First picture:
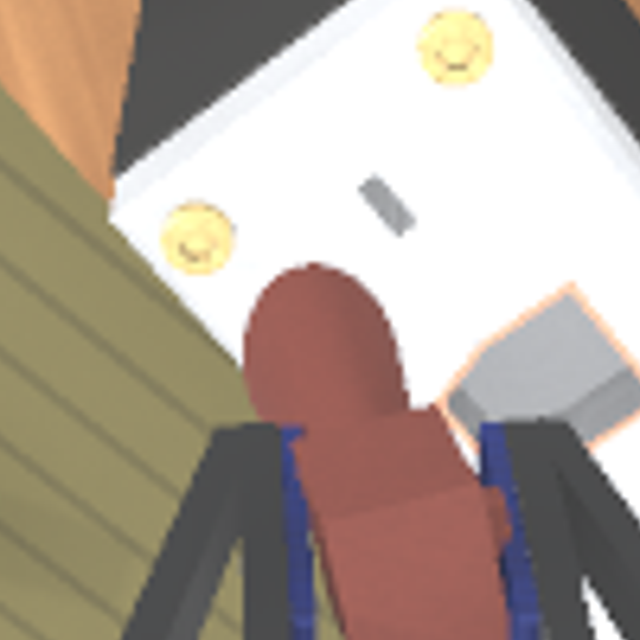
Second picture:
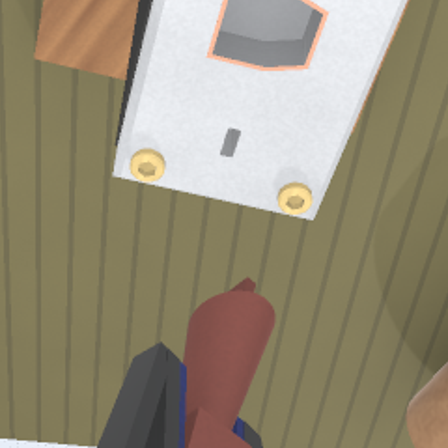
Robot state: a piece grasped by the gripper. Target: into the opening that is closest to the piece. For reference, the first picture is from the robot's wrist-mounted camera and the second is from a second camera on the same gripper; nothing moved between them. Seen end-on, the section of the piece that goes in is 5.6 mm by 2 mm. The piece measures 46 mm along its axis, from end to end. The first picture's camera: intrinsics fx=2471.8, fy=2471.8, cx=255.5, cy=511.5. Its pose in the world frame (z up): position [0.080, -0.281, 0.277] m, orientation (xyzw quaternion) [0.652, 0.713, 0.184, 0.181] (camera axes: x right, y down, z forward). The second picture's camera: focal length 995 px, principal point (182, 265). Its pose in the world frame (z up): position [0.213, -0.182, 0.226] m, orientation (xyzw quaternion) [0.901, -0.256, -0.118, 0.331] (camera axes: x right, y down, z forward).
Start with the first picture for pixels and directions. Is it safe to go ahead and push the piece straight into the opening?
No. Swing the piece's back end 9° left and 6° farther from the camera, pivoting on its tip. Twist it 26° counterclockwise, as seen from its back end. Shift the piece 7.0 mm right and 3.2 mm farther from the camera. Then slide it straight in.
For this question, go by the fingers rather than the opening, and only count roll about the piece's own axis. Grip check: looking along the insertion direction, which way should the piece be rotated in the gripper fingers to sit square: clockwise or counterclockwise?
Clockwise
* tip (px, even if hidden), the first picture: (304, 325)
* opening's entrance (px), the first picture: (387, 206)
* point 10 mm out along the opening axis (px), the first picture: (391, 254)
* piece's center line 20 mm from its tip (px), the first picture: (347, 424)
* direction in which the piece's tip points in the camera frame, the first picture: [-0.13, -0.40, 0.91]
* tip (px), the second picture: (240, 288)
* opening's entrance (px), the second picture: (230, 143)
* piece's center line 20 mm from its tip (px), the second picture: (217, 375)
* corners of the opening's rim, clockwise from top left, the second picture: (228, 128), (241, 131), (232, 158), (219, 155)
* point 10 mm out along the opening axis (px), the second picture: (230, 176)
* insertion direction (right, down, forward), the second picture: [0.04, -0.66, 0.75]
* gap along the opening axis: 29.8 mm
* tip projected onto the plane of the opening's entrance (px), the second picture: (240, 177)
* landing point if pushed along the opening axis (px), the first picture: (304, 174)
